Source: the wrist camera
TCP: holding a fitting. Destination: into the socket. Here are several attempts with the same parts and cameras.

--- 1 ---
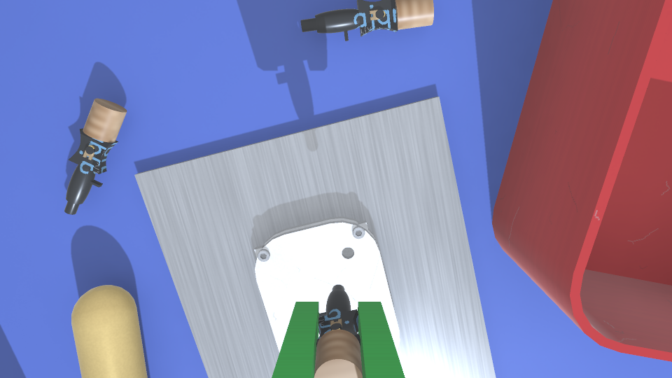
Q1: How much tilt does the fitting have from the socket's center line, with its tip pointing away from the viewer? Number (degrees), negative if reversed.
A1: 0
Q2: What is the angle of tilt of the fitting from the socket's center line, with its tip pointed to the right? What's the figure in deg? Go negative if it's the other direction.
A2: 0
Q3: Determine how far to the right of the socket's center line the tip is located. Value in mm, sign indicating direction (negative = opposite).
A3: -3.5
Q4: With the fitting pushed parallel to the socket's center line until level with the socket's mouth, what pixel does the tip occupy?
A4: [338, 260]
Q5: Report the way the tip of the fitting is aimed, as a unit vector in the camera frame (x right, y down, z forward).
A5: [0.00, -0.22, 0.98]
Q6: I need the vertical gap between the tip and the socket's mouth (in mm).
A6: 23.3 mm

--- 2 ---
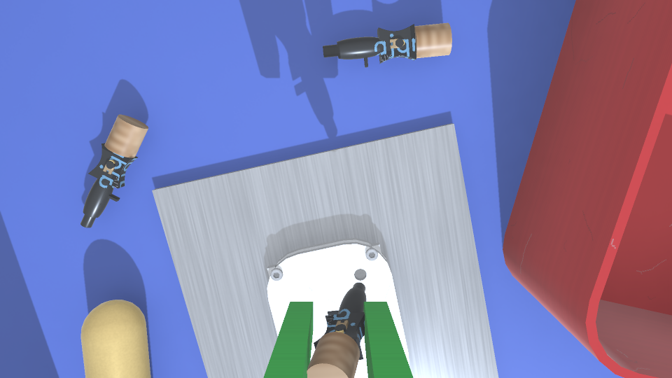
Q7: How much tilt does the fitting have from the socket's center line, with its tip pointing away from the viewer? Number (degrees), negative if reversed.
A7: -4
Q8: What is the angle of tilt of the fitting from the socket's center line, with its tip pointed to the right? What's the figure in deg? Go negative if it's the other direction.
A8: +13
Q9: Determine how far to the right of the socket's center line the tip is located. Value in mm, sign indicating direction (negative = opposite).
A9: -0.9
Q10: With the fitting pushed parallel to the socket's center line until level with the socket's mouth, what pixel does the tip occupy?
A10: [356, 261]
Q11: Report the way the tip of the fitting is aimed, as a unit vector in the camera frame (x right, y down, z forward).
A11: [0.21, -0.27, 0.94]
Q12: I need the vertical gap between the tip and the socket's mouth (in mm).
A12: 23.3 mm

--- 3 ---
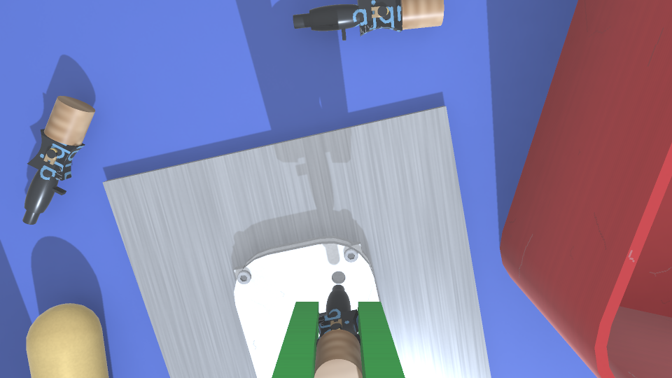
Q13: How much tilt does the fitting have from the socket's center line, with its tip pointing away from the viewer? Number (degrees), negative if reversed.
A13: 0
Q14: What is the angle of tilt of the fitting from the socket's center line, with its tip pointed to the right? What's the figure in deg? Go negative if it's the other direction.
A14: 0
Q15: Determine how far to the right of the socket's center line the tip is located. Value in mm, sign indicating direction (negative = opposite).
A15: 0.0
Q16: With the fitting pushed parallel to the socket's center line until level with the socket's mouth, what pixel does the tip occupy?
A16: [338, 281]
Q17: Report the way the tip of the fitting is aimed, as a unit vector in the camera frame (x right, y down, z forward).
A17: [0.00, -0.22, 0.98]
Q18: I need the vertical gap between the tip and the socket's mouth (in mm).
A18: 5.8 mm

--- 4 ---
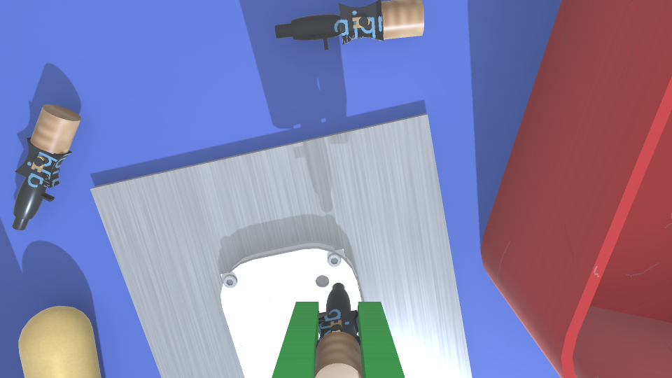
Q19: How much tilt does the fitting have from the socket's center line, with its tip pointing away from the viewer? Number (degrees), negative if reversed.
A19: 0
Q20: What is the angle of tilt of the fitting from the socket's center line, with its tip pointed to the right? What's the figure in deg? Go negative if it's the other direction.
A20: 0
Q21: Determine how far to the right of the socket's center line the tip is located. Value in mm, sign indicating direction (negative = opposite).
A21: +5.1
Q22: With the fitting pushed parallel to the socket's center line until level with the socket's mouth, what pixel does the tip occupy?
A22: [338, 274]
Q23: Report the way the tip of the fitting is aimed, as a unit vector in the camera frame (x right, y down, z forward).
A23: [0.00, -0.26, 0.97]
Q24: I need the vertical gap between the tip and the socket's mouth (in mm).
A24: 8.9 mm

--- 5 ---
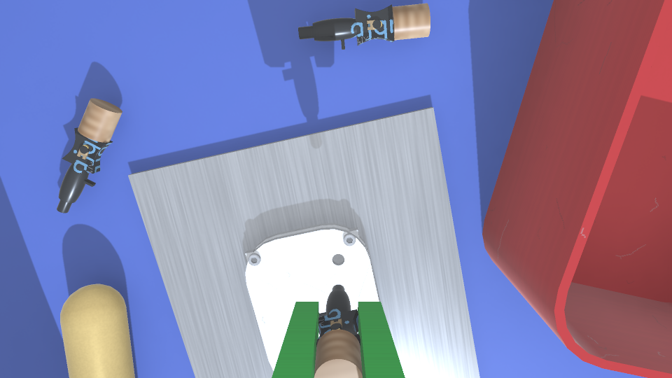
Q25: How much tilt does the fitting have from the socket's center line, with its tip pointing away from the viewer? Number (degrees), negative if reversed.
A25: 0
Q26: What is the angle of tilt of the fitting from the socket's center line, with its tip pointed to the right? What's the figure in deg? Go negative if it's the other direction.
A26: 0
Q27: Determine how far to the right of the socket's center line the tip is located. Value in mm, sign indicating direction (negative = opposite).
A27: 0.0
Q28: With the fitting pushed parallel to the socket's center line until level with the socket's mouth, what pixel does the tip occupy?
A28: [338, 259]
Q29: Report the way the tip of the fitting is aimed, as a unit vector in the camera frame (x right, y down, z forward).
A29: [0.00, -0.22, 0.98]
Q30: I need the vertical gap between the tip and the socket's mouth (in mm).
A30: 23.7 mm

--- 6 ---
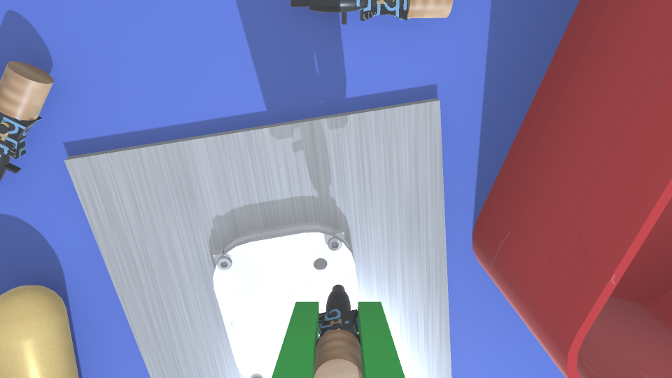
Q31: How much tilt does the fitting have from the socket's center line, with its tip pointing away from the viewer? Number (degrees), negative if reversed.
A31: +10
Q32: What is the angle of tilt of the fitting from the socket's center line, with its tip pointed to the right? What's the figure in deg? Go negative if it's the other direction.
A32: +5
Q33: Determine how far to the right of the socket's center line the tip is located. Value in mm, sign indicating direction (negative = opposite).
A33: +4.2
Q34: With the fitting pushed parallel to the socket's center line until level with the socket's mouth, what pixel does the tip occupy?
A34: [335, 273]
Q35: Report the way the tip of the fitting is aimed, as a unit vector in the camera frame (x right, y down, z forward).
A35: [0.00, -0.22, 0.98]
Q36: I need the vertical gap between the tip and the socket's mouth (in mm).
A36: 9.1 mm

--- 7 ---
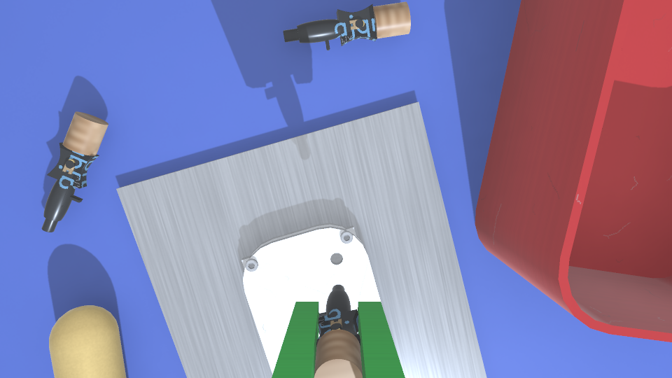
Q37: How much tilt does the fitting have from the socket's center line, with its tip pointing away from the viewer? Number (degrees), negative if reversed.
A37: -3
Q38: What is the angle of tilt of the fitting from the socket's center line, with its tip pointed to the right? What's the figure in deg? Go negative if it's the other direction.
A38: +5
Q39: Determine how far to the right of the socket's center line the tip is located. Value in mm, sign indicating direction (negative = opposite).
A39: -1.4
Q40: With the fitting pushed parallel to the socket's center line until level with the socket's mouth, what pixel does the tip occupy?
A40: [333, 265]
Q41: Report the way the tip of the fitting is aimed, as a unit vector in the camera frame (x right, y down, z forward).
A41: [0.00, -0.22, 0.98]
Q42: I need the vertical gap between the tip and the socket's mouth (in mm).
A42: 22.8 mm

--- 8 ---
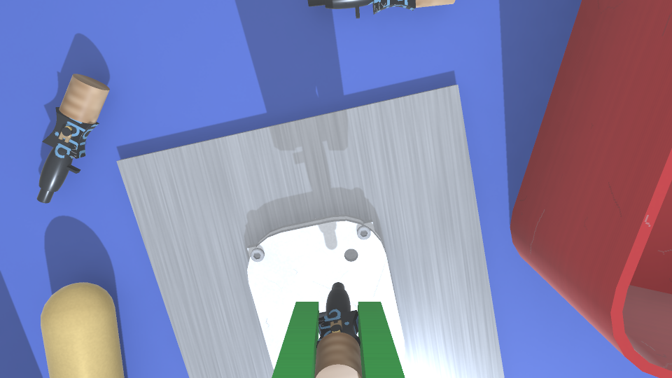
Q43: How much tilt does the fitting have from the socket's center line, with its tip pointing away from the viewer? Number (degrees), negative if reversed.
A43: -3
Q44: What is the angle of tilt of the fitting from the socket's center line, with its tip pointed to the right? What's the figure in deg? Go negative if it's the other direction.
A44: 0
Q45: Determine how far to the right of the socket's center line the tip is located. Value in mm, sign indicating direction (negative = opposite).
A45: -4.4
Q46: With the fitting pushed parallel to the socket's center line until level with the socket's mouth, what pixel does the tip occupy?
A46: [338, 275]
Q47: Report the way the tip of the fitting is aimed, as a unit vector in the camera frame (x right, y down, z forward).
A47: [0.00, -0.27, 0.96]
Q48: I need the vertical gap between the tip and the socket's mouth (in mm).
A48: 8.5 mm
